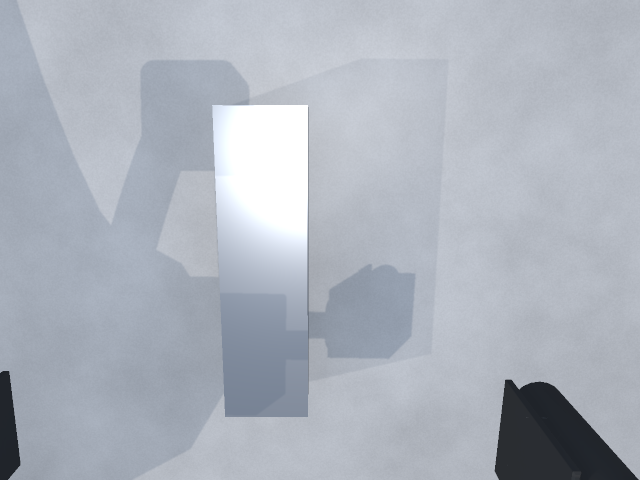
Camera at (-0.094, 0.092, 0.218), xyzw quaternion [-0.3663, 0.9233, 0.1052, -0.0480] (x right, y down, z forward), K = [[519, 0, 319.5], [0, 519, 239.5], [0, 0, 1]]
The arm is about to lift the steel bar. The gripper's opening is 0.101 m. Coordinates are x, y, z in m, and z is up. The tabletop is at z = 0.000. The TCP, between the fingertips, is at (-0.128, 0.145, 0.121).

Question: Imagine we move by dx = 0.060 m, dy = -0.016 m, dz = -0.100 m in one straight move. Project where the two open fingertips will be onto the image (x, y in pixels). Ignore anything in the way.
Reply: (58, 140) and (330, 147)

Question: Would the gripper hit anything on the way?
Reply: No.
